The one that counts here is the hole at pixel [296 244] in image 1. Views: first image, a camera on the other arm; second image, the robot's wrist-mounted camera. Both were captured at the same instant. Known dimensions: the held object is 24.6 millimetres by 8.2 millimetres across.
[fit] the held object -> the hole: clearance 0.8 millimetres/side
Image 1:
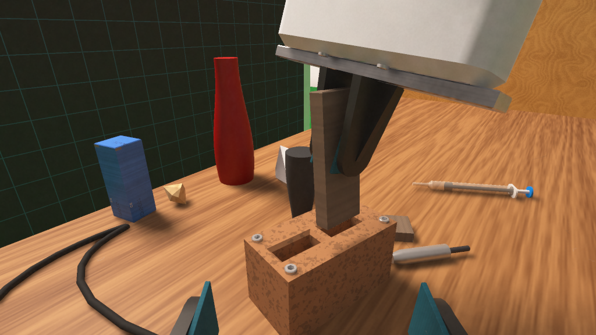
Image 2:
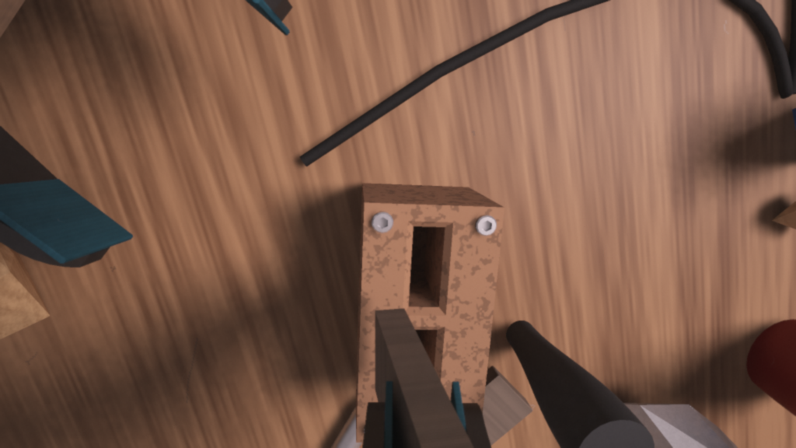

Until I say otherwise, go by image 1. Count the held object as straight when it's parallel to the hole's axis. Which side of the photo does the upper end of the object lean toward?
The left.
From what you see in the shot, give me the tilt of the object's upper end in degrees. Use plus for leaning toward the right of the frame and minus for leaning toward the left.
-4°
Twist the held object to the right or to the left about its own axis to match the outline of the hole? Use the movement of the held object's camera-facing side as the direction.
Left
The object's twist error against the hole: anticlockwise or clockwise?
The twist error is anticlockwise.
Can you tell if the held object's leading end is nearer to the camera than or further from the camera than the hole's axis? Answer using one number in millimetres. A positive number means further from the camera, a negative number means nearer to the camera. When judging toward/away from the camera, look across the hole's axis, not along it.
4
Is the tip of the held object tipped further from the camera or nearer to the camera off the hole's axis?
Nearer
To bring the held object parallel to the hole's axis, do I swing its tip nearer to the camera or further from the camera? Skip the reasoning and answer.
Further
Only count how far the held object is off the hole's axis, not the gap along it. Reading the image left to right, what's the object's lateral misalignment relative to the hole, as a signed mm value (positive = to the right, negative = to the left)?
+22 mm
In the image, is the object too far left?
No
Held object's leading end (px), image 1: x=338, y=219
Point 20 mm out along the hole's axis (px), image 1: x=296, y=212
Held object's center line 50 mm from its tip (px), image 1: x=336, y=126
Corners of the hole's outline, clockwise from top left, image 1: x=271, y=249, x=309, y=231, x=321, y=239, x=282, y=258
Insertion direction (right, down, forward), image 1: [0.01, 0.92, 0.39]
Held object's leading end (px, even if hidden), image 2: x=389, y=349
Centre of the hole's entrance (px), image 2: x=427, y=269
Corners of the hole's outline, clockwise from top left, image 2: x=414, y=227, x=446, y=228, x=440, y=309, x=409, y=309
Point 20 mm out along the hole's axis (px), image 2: x=439, y=294
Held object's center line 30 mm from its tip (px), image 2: x=413, y=419
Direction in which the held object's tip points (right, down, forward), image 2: [-0.19, -0.23, 0.95]
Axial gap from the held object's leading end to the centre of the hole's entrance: 14 mm
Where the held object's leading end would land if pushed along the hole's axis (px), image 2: x=385, y=326
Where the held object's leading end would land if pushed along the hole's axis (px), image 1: x=337, y=241
